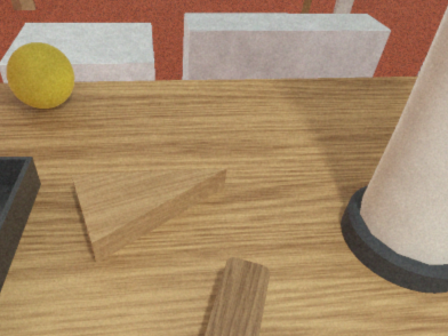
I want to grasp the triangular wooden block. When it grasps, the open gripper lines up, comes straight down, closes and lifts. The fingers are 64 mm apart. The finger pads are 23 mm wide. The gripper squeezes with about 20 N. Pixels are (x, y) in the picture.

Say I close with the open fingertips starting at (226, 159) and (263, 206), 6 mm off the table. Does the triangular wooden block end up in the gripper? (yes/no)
no
